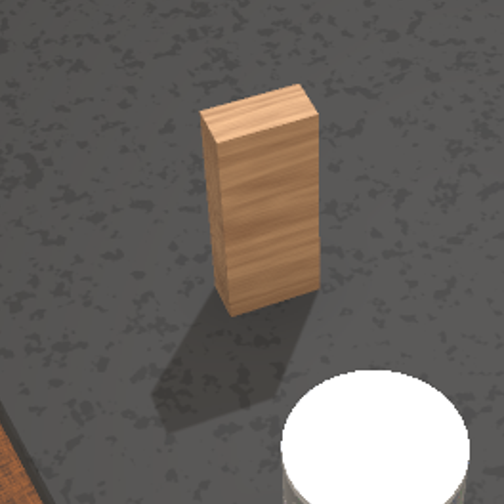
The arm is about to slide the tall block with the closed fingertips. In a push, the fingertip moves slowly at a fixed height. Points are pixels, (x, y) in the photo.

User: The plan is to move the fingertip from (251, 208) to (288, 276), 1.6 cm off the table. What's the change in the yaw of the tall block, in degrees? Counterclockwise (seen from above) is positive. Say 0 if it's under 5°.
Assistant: -31
